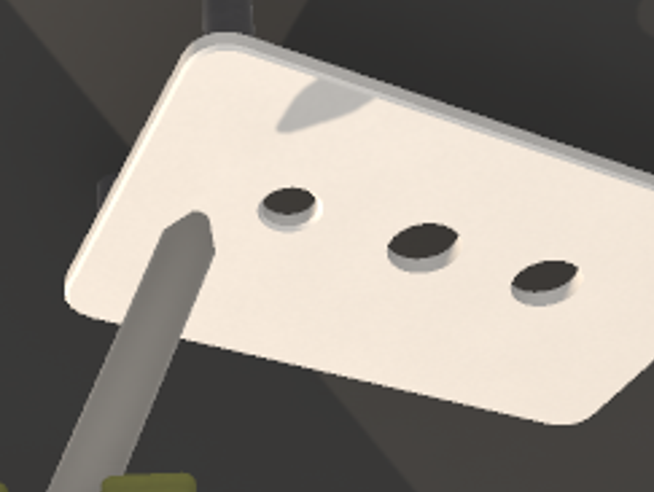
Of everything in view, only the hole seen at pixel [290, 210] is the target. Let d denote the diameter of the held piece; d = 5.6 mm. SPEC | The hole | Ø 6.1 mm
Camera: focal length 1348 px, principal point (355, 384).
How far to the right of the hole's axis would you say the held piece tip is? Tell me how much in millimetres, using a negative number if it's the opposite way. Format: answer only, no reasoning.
-9.4
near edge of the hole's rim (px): (289, 190)
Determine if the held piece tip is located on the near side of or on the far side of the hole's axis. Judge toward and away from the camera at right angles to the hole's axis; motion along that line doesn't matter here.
near side
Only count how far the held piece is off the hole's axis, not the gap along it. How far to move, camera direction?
5.8 mm away from the camera.
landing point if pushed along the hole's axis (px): (198, 176)
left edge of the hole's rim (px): (262, 211)
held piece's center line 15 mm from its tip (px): (146, 340)
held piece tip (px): (199, 217)
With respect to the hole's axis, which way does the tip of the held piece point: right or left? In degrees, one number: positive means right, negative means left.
+21.1
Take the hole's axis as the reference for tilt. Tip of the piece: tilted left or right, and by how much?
Right by 21.1°
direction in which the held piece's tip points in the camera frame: [0.28, -0.83, 0.48]
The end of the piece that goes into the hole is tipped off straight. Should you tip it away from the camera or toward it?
away
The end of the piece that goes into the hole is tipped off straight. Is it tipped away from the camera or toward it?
toward
